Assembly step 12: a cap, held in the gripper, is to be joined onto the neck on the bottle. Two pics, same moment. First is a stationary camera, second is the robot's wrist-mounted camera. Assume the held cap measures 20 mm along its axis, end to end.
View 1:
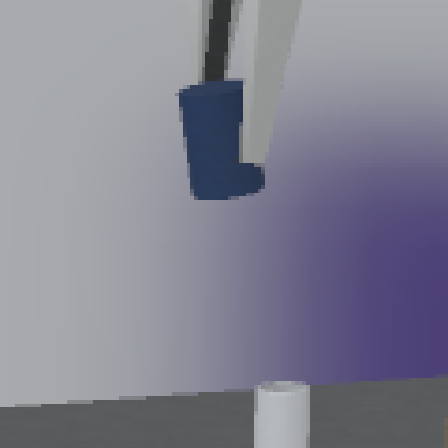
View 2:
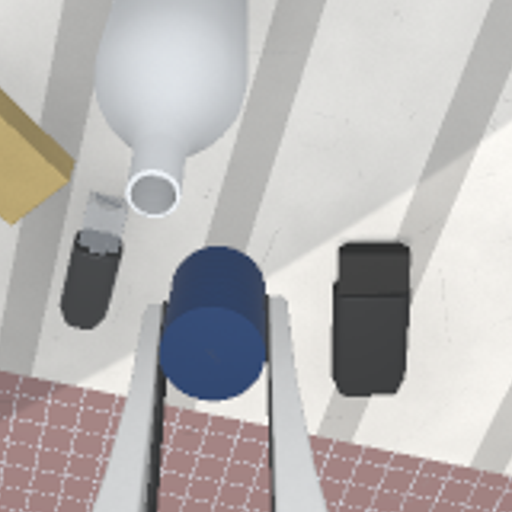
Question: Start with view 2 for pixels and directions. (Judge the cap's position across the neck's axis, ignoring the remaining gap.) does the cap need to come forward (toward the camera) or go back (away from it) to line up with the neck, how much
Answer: back, 6 mm
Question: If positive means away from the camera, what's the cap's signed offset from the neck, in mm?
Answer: -6 mm
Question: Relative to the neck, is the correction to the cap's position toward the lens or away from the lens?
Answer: Away from the lens
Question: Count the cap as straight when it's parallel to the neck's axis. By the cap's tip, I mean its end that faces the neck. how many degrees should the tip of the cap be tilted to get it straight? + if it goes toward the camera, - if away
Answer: +10°
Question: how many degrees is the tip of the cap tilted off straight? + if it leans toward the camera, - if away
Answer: -10°
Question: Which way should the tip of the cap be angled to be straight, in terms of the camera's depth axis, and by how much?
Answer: Toward the camera, 10°
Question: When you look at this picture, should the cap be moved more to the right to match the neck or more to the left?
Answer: left
